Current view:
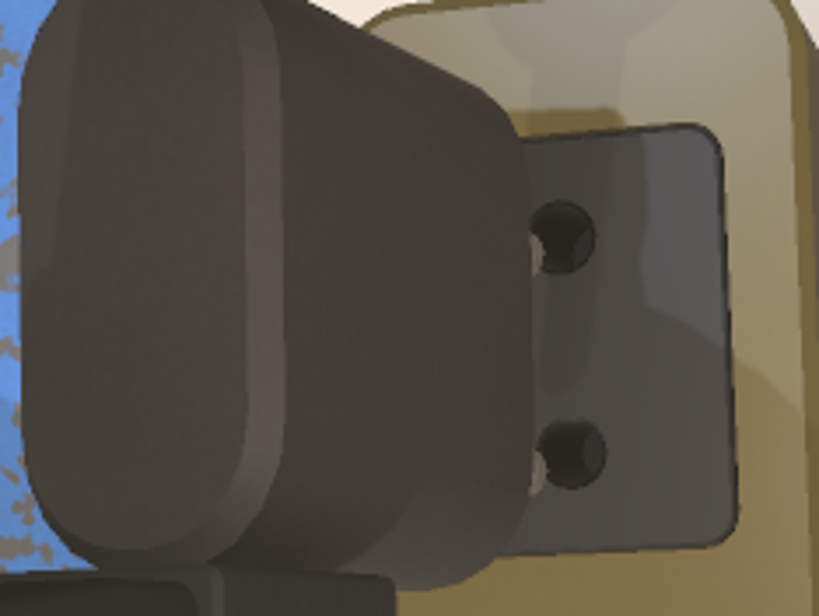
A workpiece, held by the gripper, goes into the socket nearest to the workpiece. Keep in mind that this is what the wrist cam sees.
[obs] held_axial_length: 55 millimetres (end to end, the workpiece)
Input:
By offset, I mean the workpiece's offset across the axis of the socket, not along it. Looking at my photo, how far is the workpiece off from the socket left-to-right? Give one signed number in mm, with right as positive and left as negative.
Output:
-3 mm
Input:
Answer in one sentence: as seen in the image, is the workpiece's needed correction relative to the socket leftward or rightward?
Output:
Its needed correction is rightward.
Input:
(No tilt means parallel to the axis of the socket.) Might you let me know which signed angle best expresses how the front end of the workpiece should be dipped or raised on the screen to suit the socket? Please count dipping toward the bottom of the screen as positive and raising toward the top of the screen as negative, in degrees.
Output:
-5°
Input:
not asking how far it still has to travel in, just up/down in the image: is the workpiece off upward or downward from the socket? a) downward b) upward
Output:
a
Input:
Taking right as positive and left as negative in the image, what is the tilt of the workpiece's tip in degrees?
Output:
14°
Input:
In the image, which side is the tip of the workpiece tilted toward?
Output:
Right
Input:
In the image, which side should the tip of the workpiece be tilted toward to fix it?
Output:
Left
